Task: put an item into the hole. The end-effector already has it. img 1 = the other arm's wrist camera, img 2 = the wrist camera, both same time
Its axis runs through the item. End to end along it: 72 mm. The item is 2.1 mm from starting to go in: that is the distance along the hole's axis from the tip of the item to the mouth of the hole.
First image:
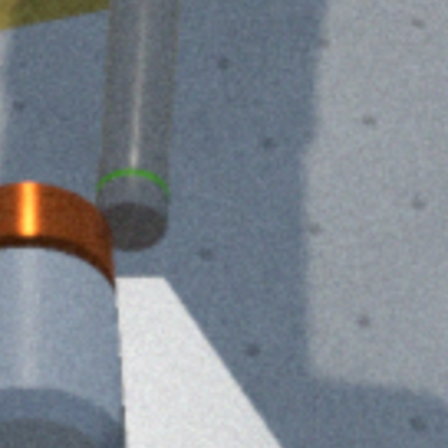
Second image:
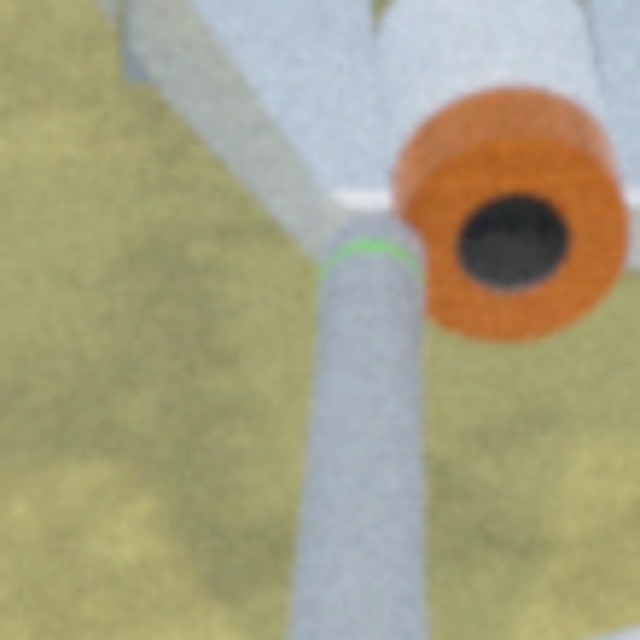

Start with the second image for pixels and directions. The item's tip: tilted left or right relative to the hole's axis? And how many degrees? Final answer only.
5° right
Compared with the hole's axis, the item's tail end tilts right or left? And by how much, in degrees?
5° left
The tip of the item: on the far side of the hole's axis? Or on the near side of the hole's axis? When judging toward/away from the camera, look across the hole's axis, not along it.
Near side
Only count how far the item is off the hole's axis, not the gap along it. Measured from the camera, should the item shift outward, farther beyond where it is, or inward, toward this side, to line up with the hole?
Outward
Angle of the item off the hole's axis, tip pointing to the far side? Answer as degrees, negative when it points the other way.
1
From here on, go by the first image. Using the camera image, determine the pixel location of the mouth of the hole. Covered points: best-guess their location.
[26, 245]
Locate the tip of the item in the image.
[130, 227]
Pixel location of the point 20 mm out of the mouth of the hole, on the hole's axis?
[26, 112]
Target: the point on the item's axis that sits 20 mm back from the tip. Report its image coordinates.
[138, 97]
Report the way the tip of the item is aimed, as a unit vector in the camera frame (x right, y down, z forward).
[-0.09, 0.77, -0.63]
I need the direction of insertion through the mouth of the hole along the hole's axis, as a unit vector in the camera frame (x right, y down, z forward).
[0.00, 0.78, -0.63]
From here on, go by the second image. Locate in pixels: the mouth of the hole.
[513, 243]
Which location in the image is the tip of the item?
[372, 257]
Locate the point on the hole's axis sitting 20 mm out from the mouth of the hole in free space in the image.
[545, 415]
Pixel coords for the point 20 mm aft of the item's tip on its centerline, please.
[365, 432]
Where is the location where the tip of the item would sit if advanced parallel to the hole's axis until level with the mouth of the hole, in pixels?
[370, 240]
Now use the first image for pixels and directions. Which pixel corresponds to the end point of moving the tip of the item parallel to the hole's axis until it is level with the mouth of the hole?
[131, 242]
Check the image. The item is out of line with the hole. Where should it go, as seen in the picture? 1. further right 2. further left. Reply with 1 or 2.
2
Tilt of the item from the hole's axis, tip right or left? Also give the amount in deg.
5° left
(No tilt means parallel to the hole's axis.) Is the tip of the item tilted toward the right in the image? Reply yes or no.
no
